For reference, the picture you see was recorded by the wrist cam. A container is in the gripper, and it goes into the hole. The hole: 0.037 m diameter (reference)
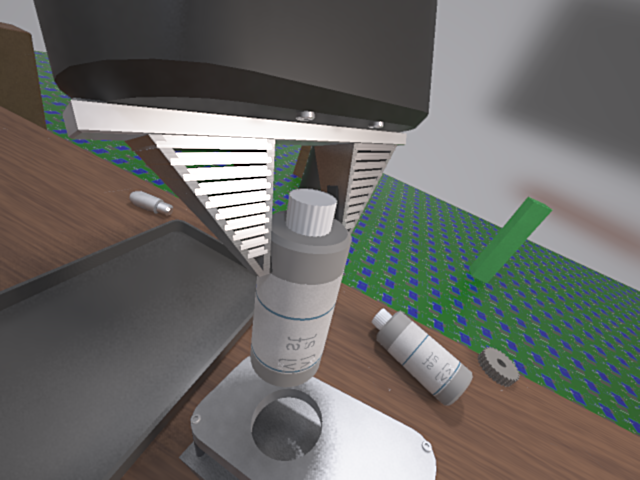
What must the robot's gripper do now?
Tilt the container's back end 5.1 degrees left and 3.8 degrees farther from the camera, pivoting on its leading end. Shift the container 2.6 mm right and 13.3 mm closer to the camera. Then slide it straight in.
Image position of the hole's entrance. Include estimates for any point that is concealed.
(287, 420)
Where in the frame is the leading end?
(285, 357)
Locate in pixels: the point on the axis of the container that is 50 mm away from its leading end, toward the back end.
(298, 279)
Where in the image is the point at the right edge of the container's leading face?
(315, 359)
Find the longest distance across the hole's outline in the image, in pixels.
74 px
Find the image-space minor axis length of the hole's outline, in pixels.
70 px
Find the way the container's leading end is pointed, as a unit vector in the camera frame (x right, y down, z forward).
[-0.18, 0.87, 0.45]
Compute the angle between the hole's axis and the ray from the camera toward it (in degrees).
32.6 degrees
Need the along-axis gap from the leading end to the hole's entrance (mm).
30.3 mm
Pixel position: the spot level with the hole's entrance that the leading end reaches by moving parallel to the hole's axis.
(283, 396)
